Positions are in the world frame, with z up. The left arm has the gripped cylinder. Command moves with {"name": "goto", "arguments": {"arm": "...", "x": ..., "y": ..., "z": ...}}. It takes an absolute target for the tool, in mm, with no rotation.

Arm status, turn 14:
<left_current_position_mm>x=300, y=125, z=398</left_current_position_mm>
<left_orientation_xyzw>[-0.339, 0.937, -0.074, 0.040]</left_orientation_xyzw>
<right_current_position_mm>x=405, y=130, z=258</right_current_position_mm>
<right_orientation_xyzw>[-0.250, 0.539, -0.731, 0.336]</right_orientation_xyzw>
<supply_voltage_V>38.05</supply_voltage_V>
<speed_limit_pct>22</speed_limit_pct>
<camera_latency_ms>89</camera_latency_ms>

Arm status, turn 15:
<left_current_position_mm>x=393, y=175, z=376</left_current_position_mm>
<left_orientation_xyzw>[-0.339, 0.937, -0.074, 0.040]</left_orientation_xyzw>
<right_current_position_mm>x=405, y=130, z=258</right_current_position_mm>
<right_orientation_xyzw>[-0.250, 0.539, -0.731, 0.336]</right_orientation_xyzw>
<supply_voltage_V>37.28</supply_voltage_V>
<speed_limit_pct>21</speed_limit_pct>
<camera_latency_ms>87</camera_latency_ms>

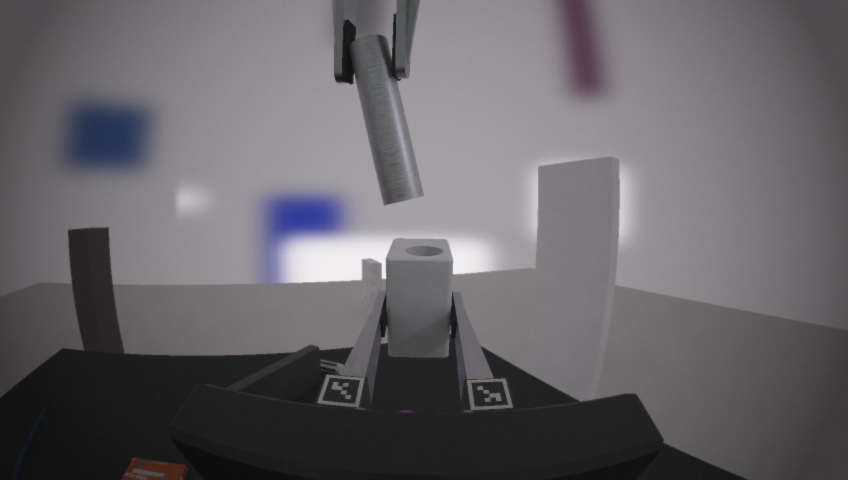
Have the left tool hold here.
{"name": "goto", "arguments": {"arm": "left", "x": 393, "y": 175, "z": 376}}
